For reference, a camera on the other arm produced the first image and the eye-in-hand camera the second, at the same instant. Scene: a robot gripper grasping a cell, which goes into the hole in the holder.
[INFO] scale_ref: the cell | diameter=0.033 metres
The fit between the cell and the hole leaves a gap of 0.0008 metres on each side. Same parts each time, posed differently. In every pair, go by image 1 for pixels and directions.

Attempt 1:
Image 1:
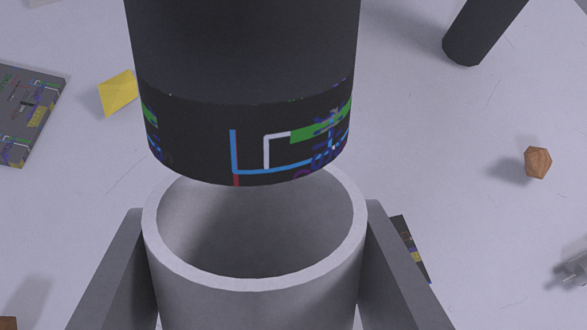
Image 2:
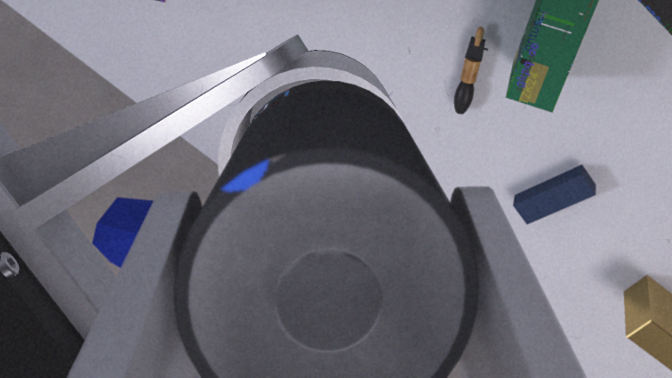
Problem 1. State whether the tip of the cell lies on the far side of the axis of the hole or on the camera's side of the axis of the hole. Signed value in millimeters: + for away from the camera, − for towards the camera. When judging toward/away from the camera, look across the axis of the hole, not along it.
3.1
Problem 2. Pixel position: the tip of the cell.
(249, 129)
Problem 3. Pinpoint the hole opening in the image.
(256, 205)
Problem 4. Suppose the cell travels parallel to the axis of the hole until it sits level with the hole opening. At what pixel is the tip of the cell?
(251, 195)
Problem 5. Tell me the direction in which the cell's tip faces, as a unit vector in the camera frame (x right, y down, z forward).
[-0.02, 0.83, 0.56]

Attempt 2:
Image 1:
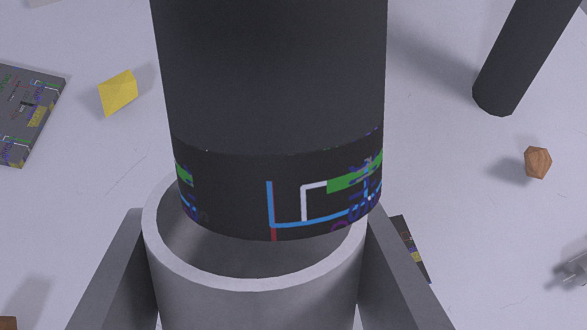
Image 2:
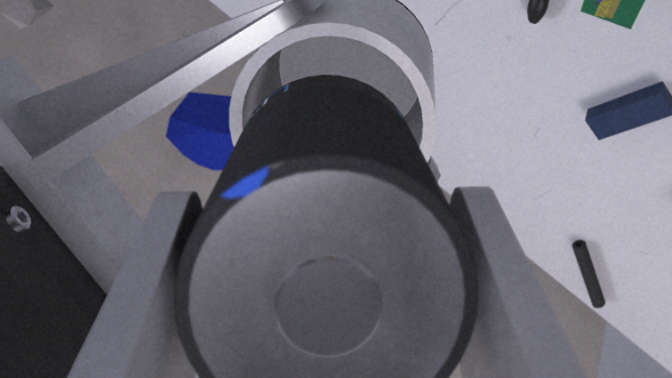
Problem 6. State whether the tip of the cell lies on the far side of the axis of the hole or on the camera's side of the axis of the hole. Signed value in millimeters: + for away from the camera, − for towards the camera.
-2.9
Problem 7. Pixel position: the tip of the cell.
(281, 188)
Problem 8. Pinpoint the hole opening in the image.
(256, 205)
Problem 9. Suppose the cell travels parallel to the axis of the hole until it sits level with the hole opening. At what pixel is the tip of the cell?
(281, 215)
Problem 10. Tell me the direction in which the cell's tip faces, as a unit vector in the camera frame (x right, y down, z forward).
[0.04, 0.91, 0.42]

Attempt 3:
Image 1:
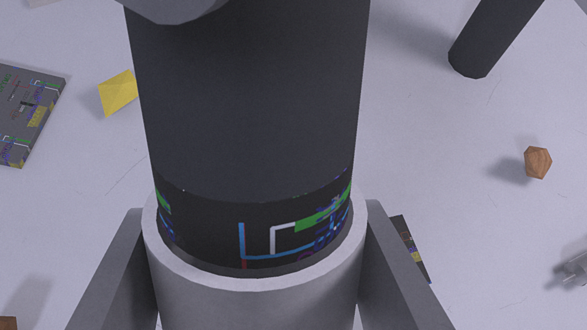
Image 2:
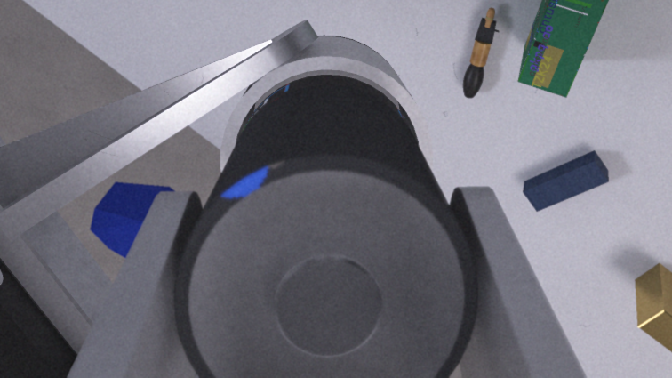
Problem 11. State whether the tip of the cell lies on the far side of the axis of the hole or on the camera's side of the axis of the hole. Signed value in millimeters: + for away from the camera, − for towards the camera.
0.0
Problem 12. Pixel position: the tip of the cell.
(255, 202)
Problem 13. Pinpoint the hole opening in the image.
(256, 205)
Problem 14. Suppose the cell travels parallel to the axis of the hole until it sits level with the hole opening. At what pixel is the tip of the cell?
(255, 205)
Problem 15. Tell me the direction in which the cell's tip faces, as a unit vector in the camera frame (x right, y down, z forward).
[-0.02, 0.82, 0.57]

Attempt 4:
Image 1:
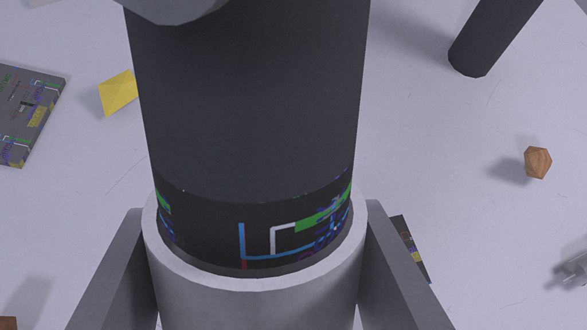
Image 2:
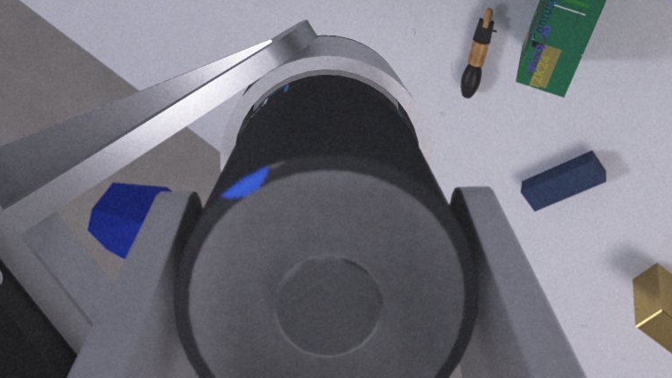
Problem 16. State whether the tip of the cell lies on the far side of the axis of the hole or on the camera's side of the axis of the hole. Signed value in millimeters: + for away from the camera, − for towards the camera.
-0.1
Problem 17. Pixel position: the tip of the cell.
(255, 202)
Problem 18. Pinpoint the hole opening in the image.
(256, 205)
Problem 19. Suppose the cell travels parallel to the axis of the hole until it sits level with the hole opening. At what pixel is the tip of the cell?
(255, 205)
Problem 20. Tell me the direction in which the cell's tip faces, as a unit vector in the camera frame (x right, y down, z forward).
[-0.02, 0.82, 0.57]

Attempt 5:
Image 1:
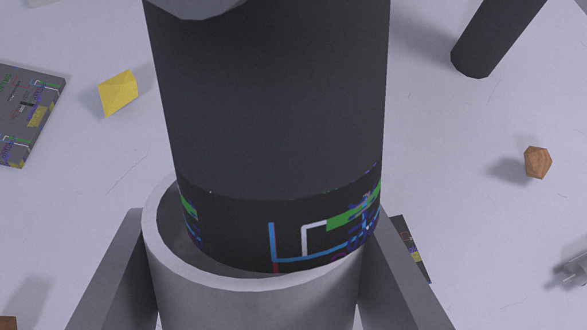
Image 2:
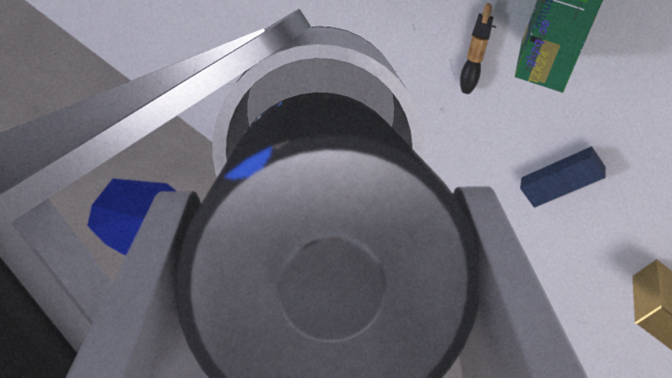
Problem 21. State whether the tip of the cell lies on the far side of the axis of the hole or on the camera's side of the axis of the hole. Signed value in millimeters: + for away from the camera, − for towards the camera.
-2.7
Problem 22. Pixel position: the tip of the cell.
(282, 208)
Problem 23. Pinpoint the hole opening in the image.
(256, 205)
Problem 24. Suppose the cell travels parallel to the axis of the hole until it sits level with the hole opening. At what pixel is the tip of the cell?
(282, 215)
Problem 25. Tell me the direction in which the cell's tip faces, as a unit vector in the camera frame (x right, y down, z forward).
[0.04, 0.86, 0.51]

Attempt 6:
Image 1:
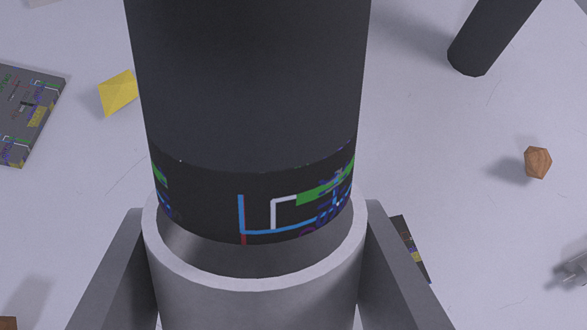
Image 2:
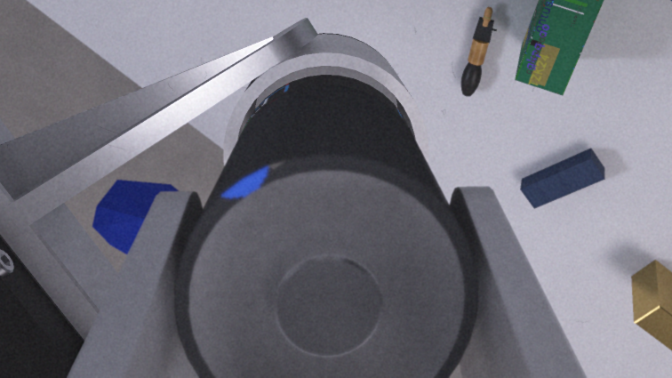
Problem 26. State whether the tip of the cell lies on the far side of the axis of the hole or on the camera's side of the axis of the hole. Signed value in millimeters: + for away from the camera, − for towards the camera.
0.0
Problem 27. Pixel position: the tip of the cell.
(255, 179)
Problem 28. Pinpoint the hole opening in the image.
(256, 205)
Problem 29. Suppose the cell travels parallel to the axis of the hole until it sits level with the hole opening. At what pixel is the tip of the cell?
(256, 205)
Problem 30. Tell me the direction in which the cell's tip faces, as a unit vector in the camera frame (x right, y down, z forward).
[-0.02, 0.83, 0.56]
